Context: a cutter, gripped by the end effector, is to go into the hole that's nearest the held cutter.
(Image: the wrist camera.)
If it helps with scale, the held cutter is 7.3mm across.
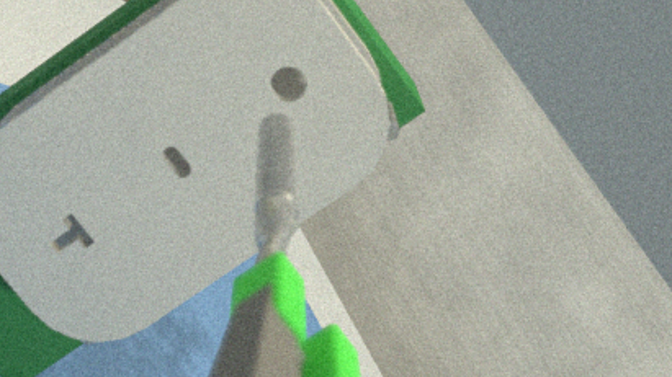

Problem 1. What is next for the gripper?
Shift the cutter 2.3 mm to the right and 3.1 mm further from the camera. Then push it straight in.
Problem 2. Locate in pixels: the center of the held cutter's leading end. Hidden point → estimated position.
(277, 129)
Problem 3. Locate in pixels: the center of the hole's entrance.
(288, 84)
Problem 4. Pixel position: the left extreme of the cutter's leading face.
(262, 129)
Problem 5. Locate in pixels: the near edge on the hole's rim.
(289, 66)
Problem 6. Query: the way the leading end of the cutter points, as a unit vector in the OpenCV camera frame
[0.00, -0.23, 0.97]
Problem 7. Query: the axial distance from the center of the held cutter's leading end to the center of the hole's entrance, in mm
40.6 mm
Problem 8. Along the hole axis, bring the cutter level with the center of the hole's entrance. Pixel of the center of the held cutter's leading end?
(279, 71)
